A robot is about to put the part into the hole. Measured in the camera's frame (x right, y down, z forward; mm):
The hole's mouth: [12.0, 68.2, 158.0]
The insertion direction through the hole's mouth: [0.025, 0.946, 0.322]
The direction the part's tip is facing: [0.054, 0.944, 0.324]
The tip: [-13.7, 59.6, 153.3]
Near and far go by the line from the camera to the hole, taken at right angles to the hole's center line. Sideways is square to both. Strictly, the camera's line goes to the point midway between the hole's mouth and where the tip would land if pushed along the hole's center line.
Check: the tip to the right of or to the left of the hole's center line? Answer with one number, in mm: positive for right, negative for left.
-25.5

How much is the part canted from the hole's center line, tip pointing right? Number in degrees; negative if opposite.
2

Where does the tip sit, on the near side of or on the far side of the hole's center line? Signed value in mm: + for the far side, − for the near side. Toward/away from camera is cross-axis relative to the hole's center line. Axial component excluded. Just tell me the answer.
-1.0

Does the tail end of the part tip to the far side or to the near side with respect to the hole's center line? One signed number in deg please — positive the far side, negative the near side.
0
